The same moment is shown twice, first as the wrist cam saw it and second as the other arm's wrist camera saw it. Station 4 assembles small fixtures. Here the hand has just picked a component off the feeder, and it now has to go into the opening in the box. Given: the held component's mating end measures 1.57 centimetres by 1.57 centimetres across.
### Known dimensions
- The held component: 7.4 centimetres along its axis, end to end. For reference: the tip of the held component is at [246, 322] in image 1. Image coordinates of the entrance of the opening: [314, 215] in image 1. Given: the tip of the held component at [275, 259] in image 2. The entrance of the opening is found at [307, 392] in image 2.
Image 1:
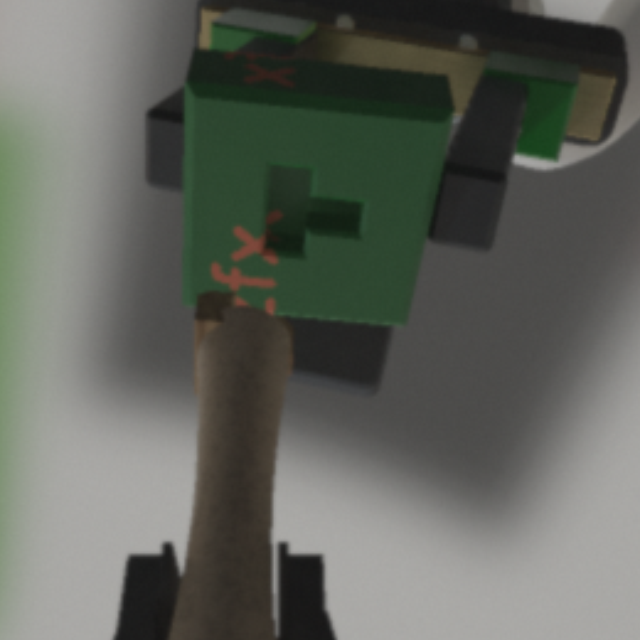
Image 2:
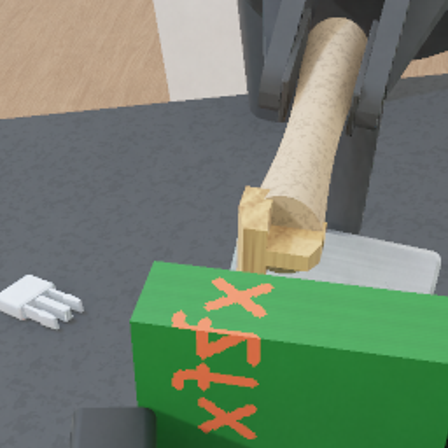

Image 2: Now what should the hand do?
Shift the component 11.2 mm right and 2.2 mm to the far side. Then guide it straight in.
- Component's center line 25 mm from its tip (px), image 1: [238, 428]
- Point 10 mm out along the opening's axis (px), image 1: [313, 245]
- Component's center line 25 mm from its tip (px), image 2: [298, 180]
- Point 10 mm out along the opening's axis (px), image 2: [316, 352]
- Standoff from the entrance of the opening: 29.6 mm
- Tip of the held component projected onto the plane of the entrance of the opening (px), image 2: [244, 367]
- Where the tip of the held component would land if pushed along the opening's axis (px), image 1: [255, 227]
